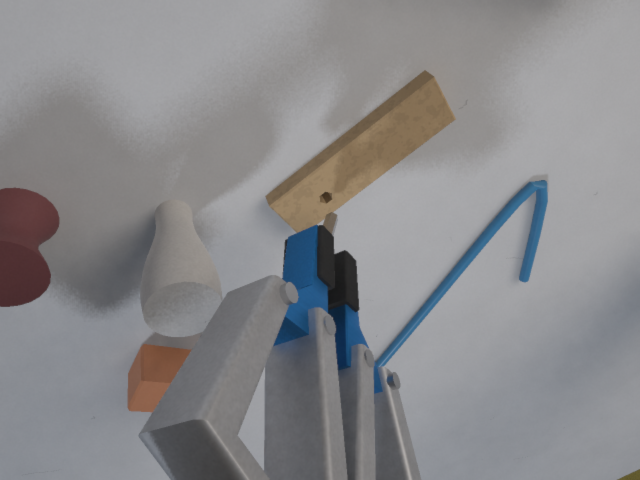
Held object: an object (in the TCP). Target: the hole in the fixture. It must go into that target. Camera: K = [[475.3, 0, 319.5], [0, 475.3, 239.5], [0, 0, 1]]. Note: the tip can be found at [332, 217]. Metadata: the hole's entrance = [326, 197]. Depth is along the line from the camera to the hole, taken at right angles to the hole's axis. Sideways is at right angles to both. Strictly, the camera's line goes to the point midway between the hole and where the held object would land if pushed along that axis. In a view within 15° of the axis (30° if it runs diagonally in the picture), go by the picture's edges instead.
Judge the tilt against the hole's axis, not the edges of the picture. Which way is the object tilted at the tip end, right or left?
Right

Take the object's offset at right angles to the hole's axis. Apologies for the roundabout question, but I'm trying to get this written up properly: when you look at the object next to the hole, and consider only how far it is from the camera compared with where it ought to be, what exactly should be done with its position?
Move it closer to the camera

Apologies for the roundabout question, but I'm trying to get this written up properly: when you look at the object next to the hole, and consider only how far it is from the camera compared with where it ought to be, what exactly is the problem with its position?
It's too far from the camera

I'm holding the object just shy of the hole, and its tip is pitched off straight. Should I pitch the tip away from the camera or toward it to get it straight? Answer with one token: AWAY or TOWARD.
TOWARD

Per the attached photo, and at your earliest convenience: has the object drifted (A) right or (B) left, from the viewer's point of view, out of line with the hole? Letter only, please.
B

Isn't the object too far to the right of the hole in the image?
No

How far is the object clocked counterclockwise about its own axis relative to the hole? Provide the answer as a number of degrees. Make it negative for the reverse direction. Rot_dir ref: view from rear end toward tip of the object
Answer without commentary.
-1
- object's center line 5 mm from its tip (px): [329, 225]
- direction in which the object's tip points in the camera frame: [0.18, -0.55, 0.82]
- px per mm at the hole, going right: 3.0
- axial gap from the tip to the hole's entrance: 8.8 mm
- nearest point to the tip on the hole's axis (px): [334, 212]
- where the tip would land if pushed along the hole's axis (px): [324, 202]
